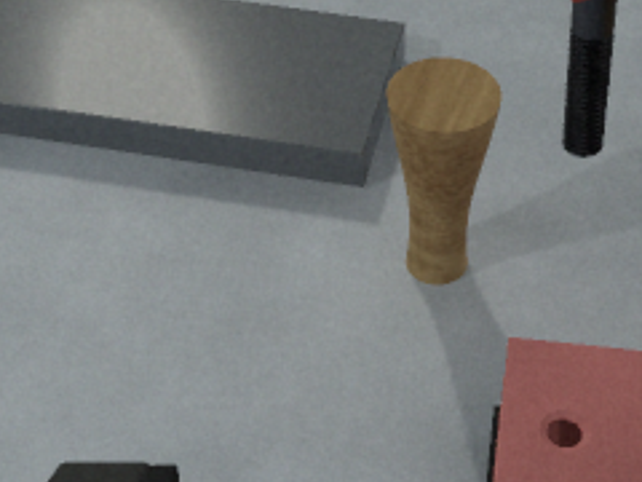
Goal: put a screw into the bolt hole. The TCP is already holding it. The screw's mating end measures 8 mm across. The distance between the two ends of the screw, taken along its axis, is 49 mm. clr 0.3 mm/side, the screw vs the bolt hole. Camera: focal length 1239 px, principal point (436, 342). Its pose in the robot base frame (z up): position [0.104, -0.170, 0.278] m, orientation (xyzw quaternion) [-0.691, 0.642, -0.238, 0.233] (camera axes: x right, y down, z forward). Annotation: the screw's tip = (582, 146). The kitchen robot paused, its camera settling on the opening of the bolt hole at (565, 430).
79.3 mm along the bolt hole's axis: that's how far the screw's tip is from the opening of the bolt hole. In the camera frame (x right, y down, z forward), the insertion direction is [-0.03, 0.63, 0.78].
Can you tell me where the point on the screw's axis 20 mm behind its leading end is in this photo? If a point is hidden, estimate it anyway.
(590, 56)

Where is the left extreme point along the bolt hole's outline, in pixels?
(547, 427)

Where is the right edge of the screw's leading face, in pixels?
(602, 148)

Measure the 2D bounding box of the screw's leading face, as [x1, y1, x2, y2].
[562, 134, 602, 158]

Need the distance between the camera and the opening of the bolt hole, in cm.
29.6 cm

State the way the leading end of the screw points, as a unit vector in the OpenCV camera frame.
[0.01, 0.70, 0.71]

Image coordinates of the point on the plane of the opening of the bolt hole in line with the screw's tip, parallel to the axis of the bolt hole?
(542, 392)

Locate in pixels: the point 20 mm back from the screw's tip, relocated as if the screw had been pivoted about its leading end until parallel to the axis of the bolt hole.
(595, 62)

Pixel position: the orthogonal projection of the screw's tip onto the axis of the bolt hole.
(612, 187)

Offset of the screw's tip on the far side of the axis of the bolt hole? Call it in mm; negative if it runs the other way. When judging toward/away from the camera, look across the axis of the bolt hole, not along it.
+10.1

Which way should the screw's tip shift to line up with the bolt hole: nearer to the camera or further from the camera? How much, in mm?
10.1 mm nearer

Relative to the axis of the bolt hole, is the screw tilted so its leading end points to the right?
Yes

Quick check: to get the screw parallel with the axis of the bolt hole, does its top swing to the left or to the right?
Right

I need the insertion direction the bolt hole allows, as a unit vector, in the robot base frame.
[0.00, 0.00, -1.00]

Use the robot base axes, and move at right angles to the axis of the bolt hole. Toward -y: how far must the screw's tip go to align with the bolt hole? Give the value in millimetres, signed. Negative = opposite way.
+5.5

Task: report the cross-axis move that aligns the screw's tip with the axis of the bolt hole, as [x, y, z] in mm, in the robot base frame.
[-11.0, -5.5, 0.0]

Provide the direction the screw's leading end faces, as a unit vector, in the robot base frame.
[-0.09, -0.05, -0.99]

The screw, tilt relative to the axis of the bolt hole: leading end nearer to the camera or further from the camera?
Nearer

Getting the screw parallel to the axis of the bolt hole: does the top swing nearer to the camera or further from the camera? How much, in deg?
5° nearer

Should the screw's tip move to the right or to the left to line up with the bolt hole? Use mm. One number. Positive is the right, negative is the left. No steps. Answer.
+6.9

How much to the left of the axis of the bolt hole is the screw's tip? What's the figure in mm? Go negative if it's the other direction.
+6.9
